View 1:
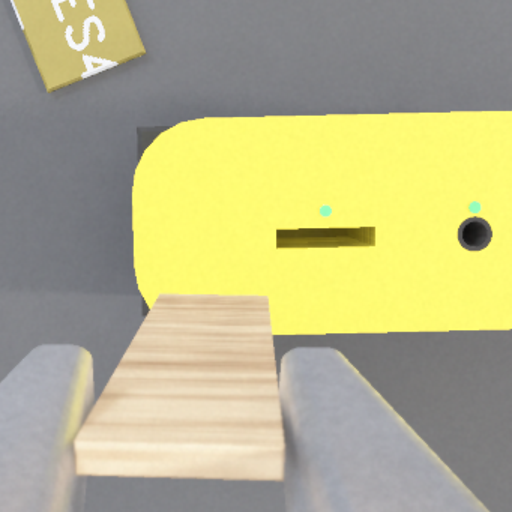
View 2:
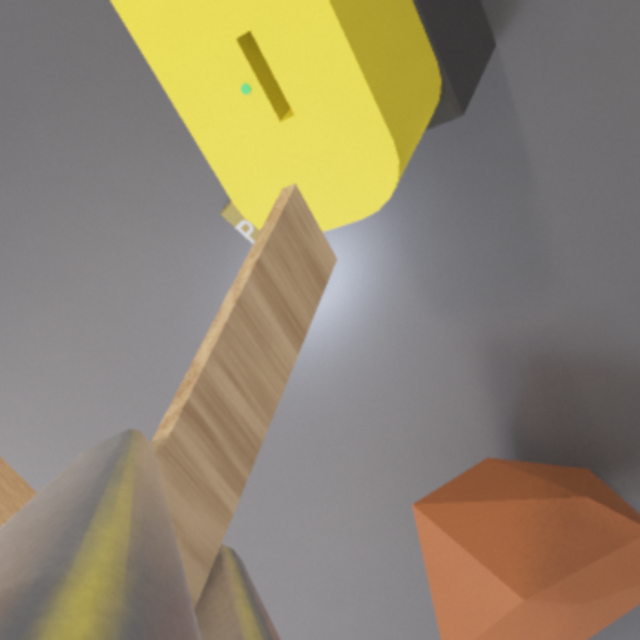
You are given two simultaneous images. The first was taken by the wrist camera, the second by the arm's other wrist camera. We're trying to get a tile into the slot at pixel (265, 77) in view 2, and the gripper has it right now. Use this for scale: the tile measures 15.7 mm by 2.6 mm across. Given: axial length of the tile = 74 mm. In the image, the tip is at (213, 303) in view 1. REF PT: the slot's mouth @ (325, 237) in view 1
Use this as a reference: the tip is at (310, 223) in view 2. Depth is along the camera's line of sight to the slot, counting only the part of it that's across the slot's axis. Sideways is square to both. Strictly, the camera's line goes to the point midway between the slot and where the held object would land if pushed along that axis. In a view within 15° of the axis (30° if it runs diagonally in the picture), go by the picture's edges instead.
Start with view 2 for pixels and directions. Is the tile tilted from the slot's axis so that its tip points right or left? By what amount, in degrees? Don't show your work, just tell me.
4° left

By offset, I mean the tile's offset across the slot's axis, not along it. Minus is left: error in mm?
20.7 mm

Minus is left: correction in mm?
-20.7 mm

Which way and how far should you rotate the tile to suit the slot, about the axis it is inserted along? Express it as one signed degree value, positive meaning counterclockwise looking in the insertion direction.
+2°

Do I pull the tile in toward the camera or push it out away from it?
Pull it in toward the camera, 2.1 mm.
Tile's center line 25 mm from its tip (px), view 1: (206, 335)
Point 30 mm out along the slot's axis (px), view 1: (354, 250)
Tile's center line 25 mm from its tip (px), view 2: (264, 324)
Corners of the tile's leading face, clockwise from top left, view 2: (282, 187), (296, 182), (337, 258), (324, 262)
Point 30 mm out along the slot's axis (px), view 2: (195, 165)
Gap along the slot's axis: 22.1 mm
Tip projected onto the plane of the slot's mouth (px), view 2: (351, 156)
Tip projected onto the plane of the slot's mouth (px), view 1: (210, 287)
